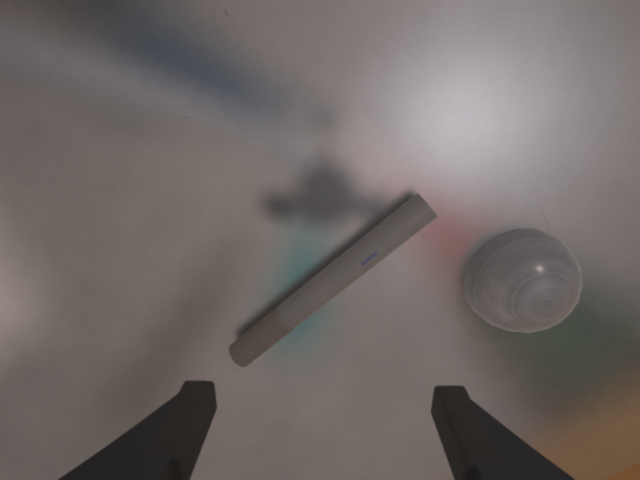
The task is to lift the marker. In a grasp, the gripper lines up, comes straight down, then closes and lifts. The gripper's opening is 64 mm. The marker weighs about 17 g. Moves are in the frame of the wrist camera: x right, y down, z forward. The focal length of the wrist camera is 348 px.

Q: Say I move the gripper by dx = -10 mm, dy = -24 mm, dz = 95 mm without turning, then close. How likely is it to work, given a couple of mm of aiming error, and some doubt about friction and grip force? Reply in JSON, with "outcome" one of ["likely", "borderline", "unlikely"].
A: {"outcome": "likely"}
